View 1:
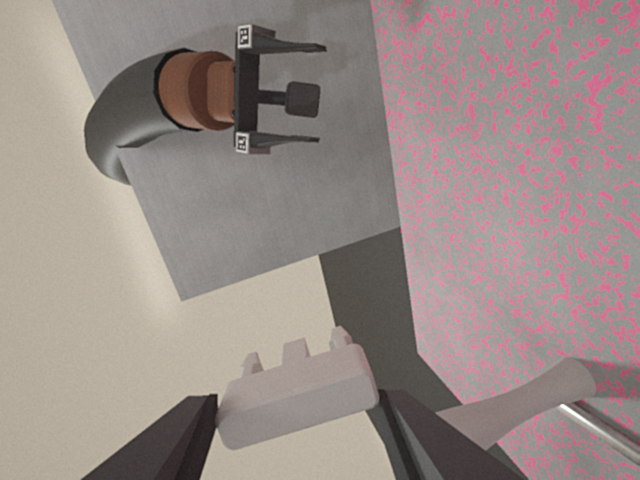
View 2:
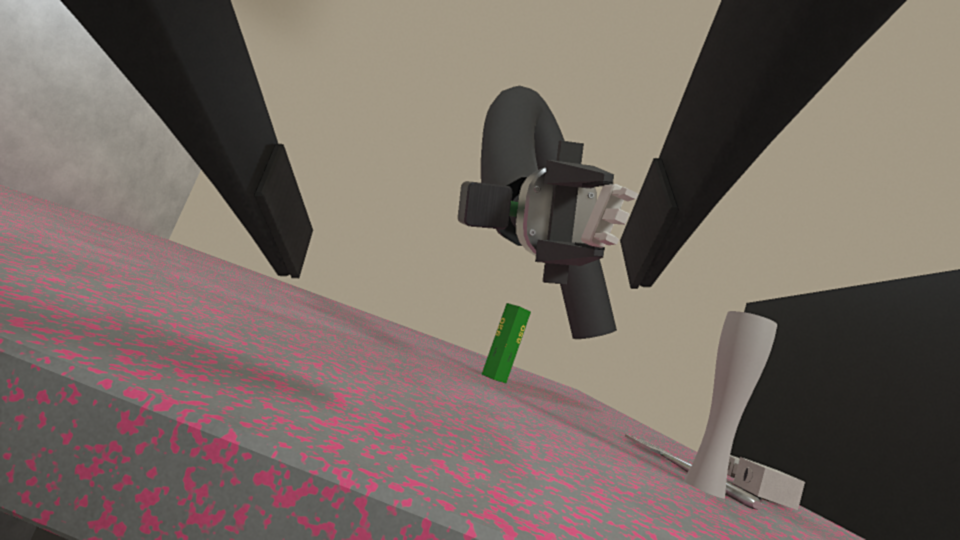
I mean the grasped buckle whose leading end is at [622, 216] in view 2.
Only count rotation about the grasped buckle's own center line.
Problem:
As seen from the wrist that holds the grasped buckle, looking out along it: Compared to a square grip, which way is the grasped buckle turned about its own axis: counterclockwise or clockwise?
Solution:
Counterclockwise

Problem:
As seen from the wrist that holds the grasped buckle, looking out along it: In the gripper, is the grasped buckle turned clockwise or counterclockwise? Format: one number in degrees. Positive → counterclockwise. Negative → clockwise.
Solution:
17

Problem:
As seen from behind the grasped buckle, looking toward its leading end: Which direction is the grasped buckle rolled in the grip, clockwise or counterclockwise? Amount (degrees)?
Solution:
Counterclockwise, 17°
